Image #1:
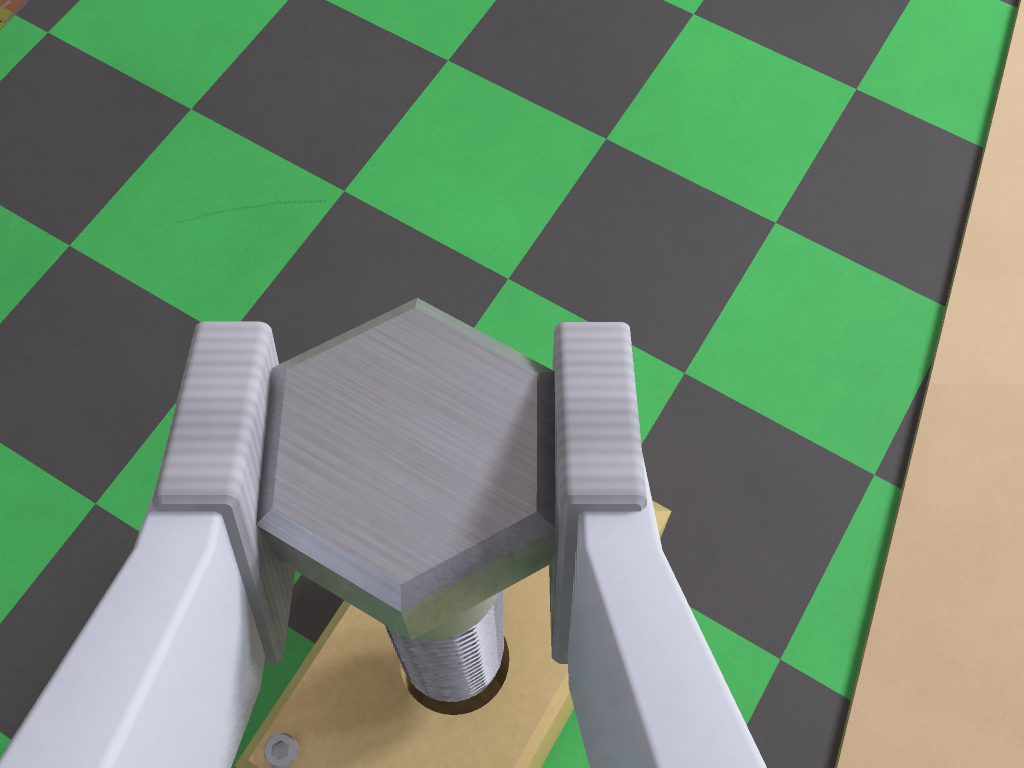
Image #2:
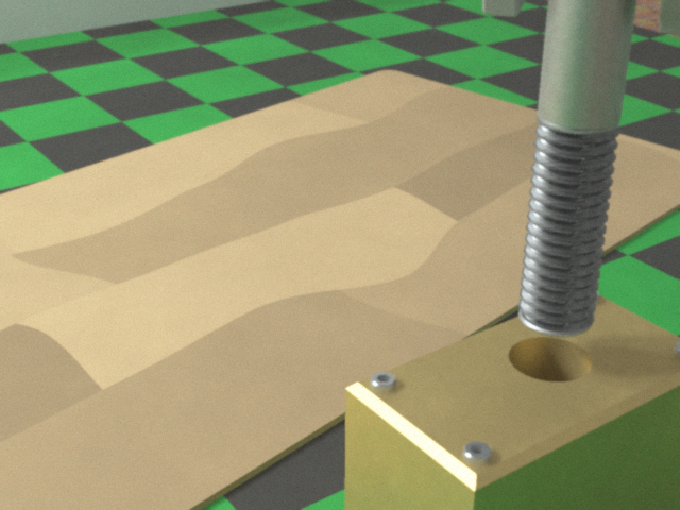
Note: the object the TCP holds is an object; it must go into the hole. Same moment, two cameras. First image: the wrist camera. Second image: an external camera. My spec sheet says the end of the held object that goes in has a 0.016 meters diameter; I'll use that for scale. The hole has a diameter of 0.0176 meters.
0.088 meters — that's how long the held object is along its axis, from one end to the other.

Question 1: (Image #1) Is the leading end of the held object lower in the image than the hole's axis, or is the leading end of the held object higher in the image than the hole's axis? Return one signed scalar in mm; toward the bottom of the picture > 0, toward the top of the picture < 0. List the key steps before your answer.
Tip at (451, 650), hole at (454, 658)
Gap along the axis ≈ 9.5 mm
Pushed straight in, it lands at (454, 663)
Its miss has a component of 4.3 px toward the bottom of the picture
Scale that way ≈ 6.29 px/mm
Offset = 4.3 / 6.29 = 0.7 mm
Final answer: 0.7

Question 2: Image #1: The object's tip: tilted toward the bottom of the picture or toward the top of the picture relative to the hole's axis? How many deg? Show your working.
Tip at (451, 650)
50 mm back along its center line: (433, 561)
If it were straight, that would be at (433, 560)
The difference has a component of 0.8 px toward the bottom of the picture
At about 8.55 px/mm, that's 0.8 / 8.55 = 0.1 mm
Its top leans asin(0.1 / 50) = 0° that way
Final answer: 0°
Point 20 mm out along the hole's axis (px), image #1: (449, 631)
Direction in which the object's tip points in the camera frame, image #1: [-0.01, 0.41, 0.91]
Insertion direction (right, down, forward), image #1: [-0.01, 0.41, 0.91]
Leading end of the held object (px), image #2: (555, 319)
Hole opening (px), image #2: (550, 358)
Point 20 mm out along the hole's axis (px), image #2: (559, 276)
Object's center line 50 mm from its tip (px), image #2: (581, 89)
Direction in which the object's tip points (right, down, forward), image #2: [-0.01, 0.89, 0.46]
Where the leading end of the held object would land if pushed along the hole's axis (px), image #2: (551, 357)
